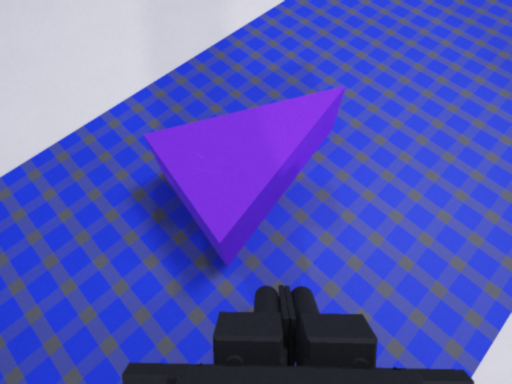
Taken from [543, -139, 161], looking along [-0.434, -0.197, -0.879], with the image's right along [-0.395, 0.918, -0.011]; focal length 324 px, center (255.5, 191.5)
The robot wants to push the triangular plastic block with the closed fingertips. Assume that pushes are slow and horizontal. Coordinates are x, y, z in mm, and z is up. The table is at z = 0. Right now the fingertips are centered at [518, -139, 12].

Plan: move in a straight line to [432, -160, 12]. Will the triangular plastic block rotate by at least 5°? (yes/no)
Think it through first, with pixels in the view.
The push goes from [283, 307] to [303, 146].
In the view, it goes mostly up.
The center of mass is at [242, 167]. Projected to the push's height, it's at [242, 173].
The push's line passes right of the center of mass.
Pushing up, right of the center of mass, turns it counterclockwise.
Answer: yes
